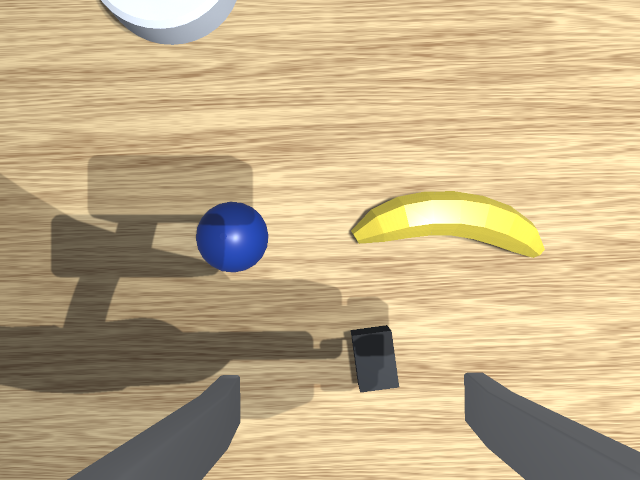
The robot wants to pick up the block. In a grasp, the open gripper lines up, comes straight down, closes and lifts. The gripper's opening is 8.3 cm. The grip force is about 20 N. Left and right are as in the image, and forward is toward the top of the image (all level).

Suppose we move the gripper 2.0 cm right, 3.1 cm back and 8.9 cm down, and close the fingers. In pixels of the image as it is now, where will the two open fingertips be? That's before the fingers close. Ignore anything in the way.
[306, 387] and [439, 386]

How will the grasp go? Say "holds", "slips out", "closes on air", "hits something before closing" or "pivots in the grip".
holds

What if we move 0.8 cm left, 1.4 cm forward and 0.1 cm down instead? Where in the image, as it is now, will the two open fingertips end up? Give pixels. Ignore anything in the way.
[220, 362] and [442, 359]

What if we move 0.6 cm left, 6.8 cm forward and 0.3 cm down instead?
[227, 217] and [445, 214]

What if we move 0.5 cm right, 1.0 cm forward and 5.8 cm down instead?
[274, 332] and [430, 330]

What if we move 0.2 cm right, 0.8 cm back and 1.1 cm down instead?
[251, 407] and [458, 405]

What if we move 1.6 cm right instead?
[282, 399] and [507, 397]

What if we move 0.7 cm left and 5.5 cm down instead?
[251, 353] and [409, 352]

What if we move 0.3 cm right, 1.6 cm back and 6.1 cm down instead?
[271, 379] and [424, 377]

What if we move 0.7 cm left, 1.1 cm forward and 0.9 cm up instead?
[215, 378] and [456, 375]
